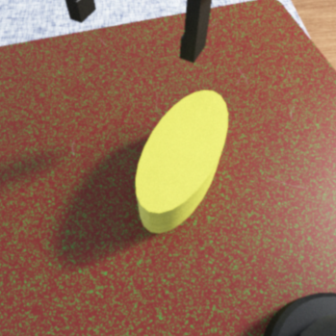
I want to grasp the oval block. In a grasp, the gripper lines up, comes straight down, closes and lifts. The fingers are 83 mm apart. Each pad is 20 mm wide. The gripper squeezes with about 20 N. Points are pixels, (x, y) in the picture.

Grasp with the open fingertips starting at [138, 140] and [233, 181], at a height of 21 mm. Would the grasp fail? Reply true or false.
false
